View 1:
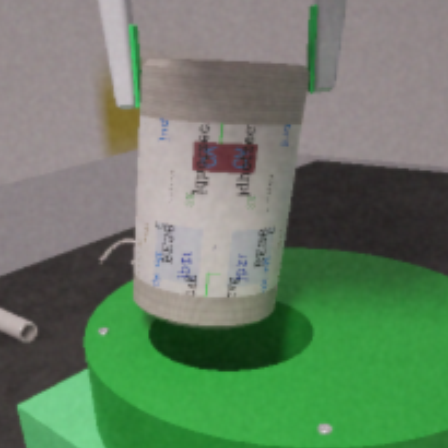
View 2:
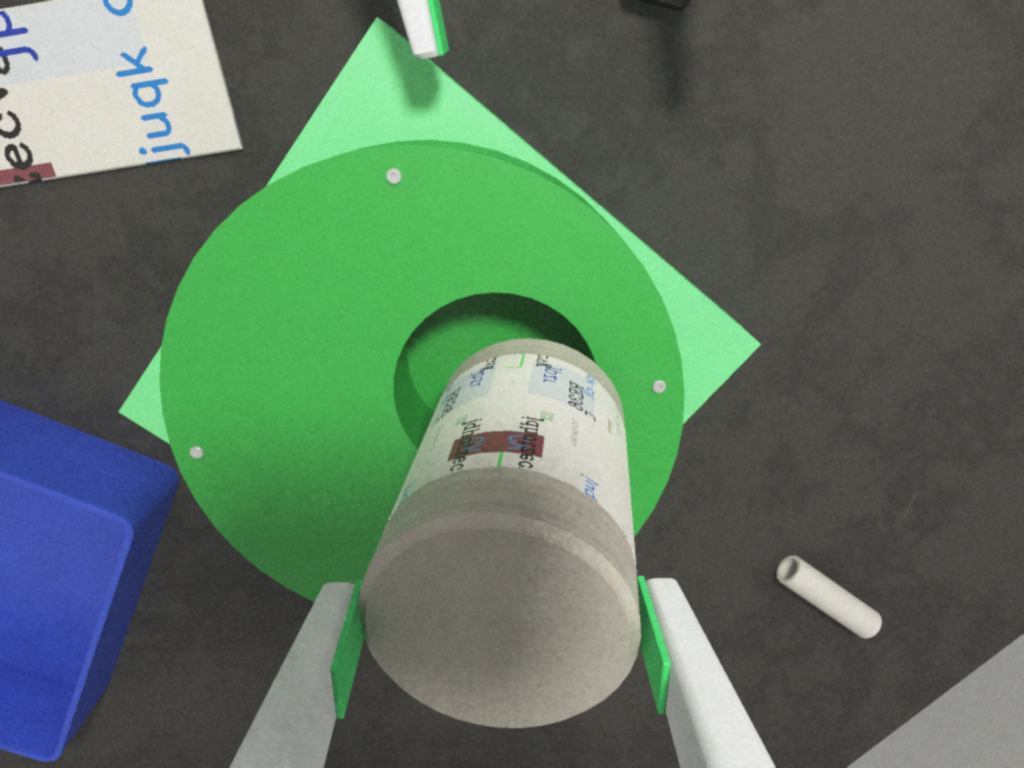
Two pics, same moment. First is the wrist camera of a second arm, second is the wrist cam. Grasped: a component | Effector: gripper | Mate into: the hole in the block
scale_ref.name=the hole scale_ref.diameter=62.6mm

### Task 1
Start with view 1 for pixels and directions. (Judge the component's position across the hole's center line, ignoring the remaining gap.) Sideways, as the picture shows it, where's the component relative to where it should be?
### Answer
Too far left
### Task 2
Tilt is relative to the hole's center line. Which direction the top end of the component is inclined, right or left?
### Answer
It is inclined to the right.
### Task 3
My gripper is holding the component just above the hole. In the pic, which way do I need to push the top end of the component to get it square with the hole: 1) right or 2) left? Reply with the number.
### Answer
2
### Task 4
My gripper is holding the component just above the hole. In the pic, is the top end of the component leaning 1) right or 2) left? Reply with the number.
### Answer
1
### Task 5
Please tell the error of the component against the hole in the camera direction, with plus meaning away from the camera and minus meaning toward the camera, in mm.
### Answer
+5.9 mm
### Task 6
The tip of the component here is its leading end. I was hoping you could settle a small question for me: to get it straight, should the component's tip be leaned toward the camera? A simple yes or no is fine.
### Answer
No
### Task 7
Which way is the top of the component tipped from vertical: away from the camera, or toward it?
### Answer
away
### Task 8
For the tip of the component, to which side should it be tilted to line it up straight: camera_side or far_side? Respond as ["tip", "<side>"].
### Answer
["tip", "far_side"]
